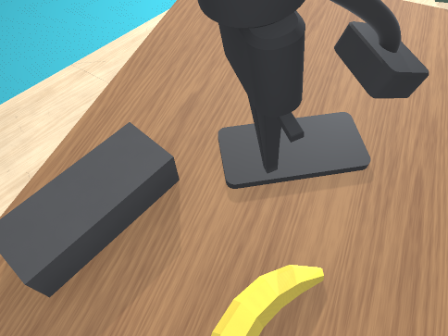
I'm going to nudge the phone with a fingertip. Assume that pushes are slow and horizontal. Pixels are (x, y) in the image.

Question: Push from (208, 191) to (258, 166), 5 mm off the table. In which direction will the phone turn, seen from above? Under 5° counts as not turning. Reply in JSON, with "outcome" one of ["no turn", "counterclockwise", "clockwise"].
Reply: {"outcome": "no turn"}
